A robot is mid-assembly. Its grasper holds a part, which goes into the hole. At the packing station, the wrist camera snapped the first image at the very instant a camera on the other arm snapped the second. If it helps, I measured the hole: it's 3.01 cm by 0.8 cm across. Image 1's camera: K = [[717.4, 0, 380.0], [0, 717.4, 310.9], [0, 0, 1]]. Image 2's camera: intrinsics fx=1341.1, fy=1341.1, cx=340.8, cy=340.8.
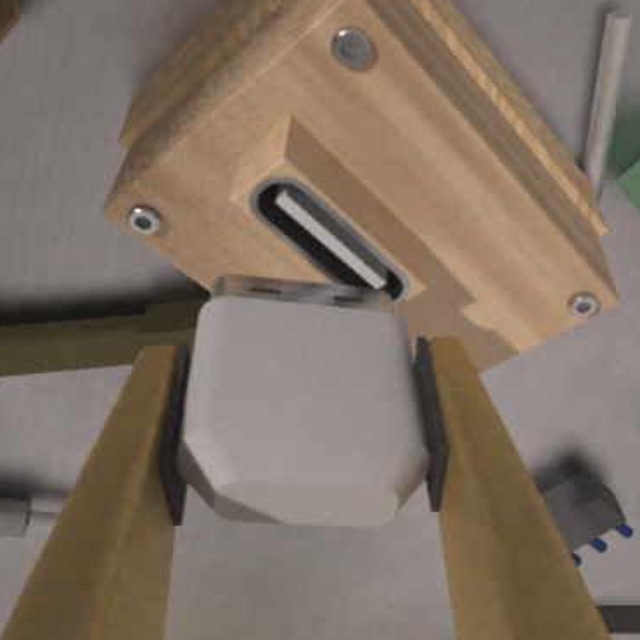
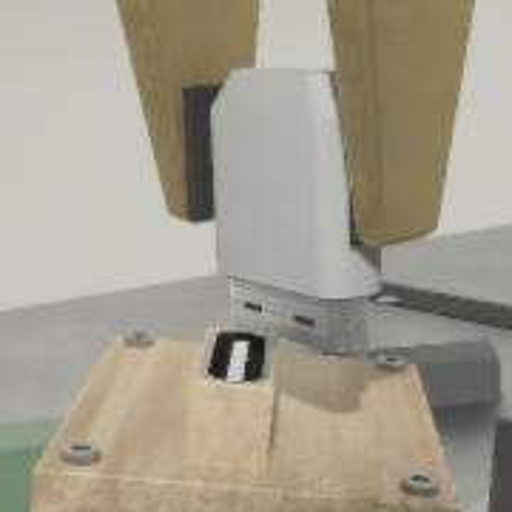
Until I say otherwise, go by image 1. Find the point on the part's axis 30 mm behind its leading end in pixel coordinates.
(306, 441)

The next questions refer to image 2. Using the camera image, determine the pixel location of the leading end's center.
(297, 333)

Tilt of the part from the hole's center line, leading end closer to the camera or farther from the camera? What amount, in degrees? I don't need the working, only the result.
Farther, 1°

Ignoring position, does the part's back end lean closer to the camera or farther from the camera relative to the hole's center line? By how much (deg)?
Closer, 1°

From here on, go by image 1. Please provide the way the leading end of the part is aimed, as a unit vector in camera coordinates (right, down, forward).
[-0.09, -0.64, 0.76]

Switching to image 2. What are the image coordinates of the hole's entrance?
(238, 354)

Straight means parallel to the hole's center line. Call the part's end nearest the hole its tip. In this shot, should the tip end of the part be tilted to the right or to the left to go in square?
It should be tilted to the left.

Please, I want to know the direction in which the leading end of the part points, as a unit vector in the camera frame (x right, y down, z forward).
[0.02, 0.97, 0.25]

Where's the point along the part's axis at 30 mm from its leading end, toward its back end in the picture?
(292, 137)

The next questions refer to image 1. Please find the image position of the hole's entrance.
(334, 248)

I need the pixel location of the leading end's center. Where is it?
(304, 298)

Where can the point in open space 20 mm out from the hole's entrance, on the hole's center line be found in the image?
(327, 341)

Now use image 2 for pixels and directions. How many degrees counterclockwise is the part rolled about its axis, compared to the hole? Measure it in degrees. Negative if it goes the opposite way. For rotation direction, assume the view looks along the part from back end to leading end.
38

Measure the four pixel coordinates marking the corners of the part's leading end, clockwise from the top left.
(224, 321), (261, 314), (377, 346), (339, 355)

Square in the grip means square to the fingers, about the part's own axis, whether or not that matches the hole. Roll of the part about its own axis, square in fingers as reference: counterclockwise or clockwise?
Clockwise

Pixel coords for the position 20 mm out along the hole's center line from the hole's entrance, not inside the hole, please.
(250, 225)

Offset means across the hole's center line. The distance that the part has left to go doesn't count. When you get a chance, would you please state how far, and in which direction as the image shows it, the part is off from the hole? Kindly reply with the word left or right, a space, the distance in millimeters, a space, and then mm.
right 8.7 mm

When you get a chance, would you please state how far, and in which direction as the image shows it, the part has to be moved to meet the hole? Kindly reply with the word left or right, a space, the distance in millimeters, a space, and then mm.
left 8.7 mm

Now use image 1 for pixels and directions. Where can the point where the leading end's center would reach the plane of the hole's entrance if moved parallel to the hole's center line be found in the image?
(305, 283)

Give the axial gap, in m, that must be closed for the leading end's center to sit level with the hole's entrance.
0.0036 m

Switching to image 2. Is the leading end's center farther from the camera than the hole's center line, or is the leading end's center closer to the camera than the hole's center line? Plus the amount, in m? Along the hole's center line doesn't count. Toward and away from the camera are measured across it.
Farther, 0.0025 m

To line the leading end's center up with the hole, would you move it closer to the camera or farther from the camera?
Closer

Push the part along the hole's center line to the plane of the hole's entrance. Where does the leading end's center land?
(295, 356)
